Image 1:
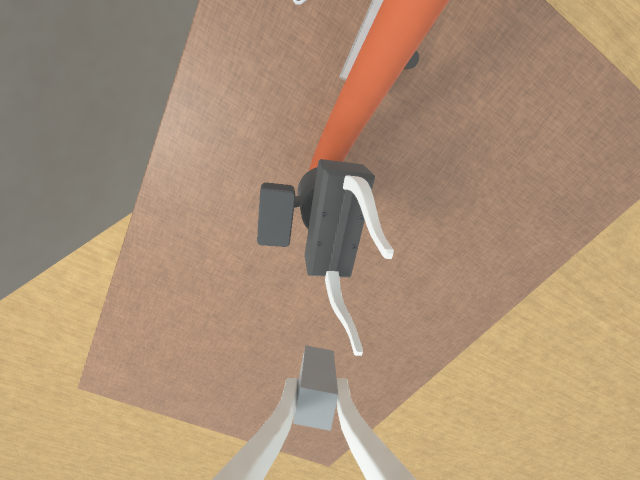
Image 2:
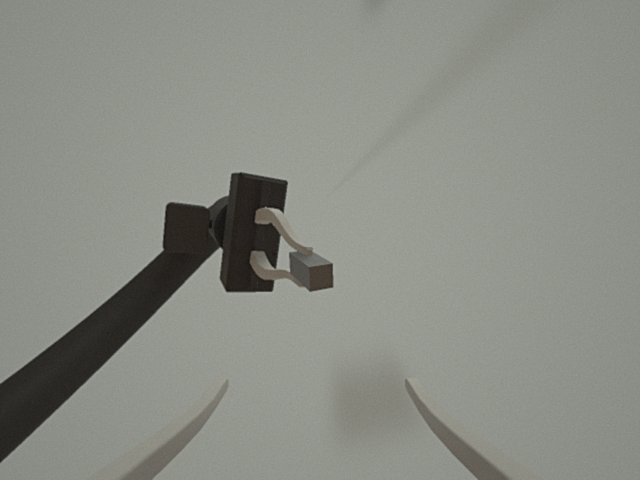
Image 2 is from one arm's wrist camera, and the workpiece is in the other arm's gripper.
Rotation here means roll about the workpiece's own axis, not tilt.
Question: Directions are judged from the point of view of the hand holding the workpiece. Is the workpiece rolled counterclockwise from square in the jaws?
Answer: no
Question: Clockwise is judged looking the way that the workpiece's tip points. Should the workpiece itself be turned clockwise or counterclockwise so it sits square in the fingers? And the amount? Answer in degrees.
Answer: counterclockwise, 11°
